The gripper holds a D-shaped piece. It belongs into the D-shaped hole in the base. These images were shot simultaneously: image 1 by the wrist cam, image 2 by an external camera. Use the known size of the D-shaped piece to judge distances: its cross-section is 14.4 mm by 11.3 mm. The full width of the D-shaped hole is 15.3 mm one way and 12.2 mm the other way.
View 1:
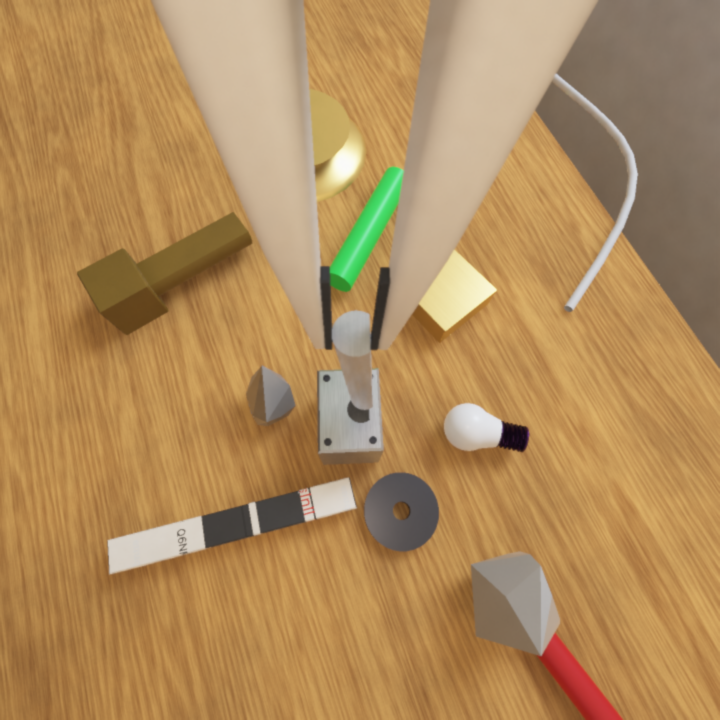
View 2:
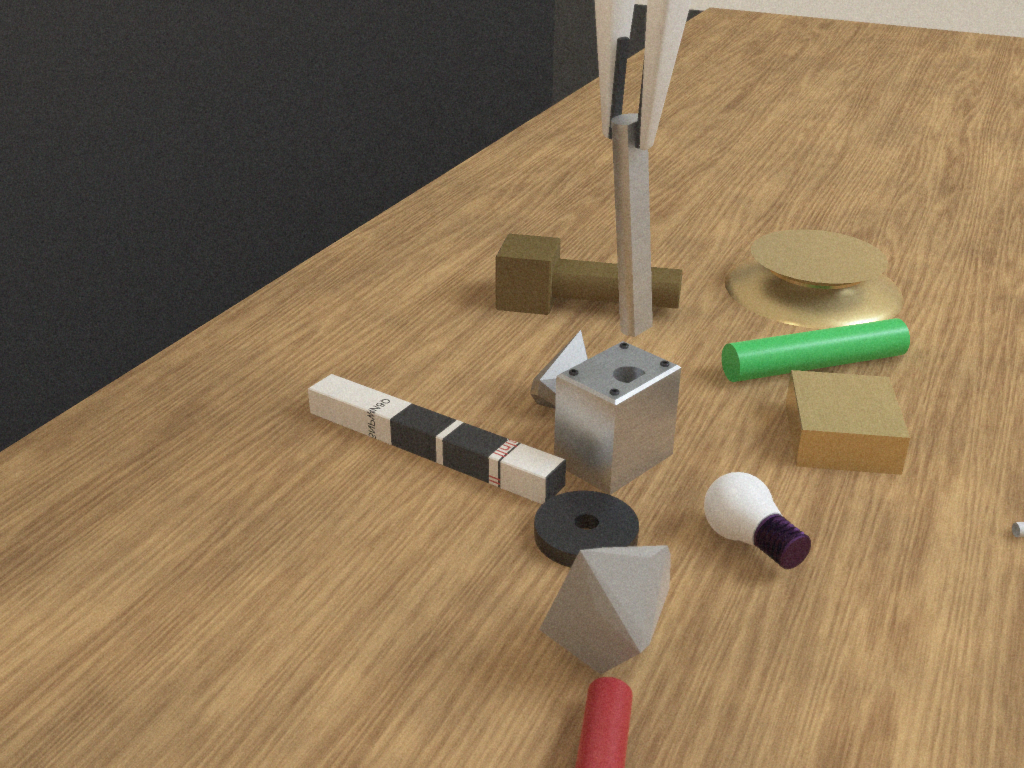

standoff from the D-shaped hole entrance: 23.5 mm
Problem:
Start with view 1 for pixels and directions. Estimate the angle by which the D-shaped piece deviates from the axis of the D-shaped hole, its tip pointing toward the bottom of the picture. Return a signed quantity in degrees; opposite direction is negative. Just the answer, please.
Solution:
-5
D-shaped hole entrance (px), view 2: (629, 374)
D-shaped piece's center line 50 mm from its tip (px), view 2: (633, 223)
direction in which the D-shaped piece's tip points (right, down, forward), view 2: [0.09, 0.85, 0.51]
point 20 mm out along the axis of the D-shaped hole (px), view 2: (632, 335)
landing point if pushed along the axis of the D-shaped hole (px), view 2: (633, 374)
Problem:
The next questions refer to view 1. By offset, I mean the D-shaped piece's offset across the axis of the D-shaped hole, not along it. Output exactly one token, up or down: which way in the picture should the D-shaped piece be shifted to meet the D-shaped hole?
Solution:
down
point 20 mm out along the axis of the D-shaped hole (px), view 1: (361, 399)
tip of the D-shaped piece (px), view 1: (364, 395)
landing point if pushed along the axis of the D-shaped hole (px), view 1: (363, 407)
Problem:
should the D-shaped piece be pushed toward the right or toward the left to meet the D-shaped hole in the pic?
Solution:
toward the left
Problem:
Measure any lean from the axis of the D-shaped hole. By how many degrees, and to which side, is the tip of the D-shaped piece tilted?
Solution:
3° to the right
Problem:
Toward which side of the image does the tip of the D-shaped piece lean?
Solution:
Right
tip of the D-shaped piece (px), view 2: (636, 328)
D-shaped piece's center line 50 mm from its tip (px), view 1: (361, 370)
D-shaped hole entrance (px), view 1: (360, 409)
